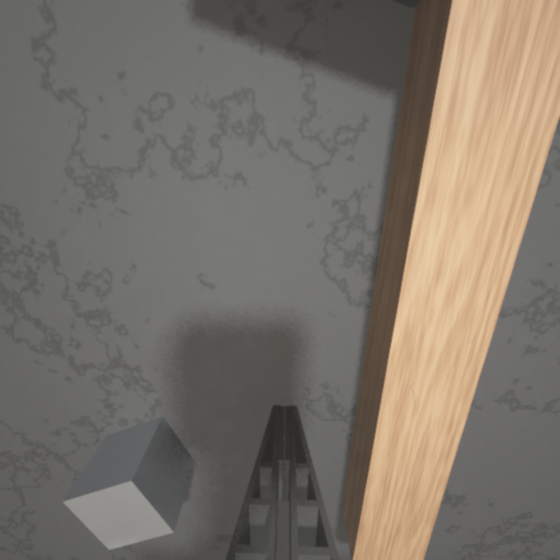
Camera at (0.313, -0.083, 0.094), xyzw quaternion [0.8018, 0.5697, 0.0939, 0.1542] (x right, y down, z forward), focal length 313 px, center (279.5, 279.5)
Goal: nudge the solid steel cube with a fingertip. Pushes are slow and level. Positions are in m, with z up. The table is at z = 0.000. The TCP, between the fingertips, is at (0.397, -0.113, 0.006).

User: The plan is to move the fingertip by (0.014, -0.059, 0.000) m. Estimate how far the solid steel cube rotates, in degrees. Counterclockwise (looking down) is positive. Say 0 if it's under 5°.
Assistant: -42

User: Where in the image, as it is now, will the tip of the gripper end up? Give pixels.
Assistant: (158, 484)

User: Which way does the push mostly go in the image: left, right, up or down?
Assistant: left

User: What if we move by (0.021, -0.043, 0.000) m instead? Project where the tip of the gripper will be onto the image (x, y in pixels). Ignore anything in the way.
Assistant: (201, 488)

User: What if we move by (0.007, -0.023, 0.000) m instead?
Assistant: (234, 452)
